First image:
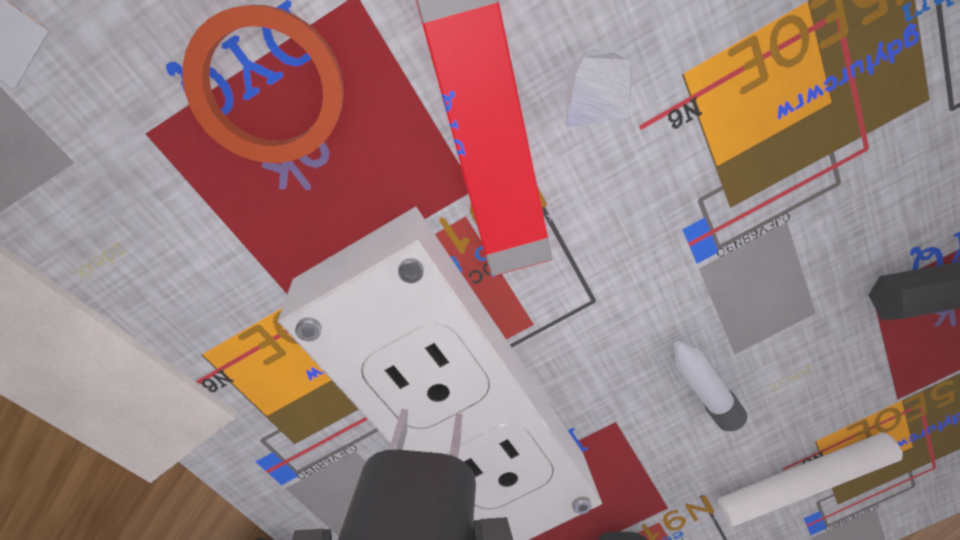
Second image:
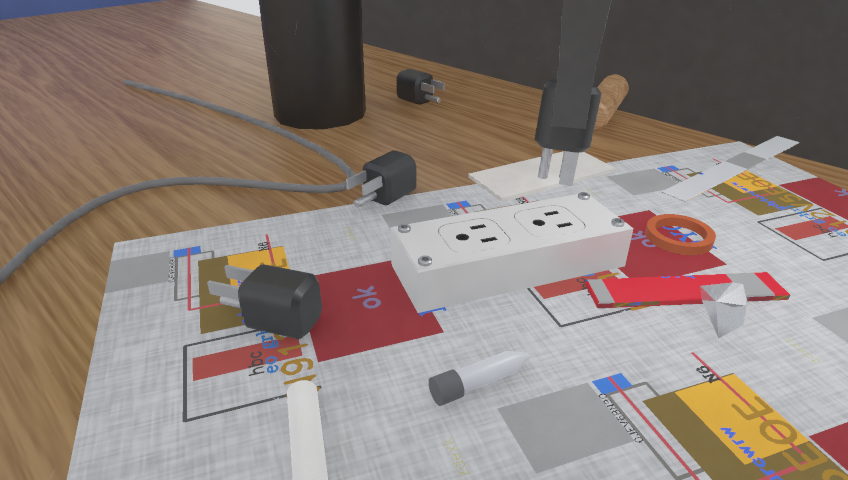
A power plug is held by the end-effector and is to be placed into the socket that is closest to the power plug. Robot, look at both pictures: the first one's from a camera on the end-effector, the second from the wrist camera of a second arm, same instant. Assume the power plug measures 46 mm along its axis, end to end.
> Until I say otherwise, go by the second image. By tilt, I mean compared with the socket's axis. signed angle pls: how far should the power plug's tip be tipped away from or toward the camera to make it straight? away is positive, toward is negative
+10.6°

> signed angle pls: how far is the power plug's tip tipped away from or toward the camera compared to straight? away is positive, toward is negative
-10.6°

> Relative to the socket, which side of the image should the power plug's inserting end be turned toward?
Right

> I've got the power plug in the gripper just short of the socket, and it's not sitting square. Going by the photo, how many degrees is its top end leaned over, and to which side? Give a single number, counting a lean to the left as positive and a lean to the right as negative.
-3.2°

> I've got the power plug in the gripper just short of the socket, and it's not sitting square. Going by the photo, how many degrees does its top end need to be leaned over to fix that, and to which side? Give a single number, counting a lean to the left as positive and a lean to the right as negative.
3.2°
